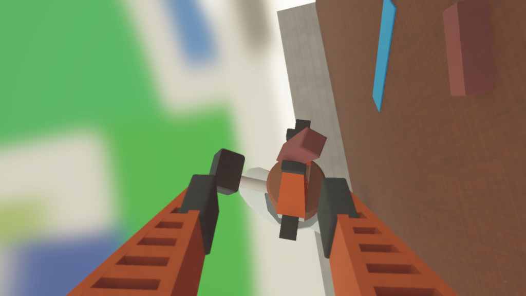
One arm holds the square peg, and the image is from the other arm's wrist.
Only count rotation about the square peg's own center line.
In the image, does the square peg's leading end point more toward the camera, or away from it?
Toward
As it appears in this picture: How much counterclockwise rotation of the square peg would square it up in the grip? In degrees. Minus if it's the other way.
13
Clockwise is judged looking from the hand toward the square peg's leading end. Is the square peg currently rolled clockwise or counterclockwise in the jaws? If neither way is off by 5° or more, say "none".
Counterclockwise
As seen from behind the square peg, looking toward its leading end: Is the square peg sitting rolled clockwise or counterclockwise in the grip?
Counterclockwise
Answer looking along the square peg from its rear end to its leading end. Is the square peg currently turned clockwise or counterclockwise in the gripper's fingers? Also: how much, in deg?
Counterclockwise, 13°
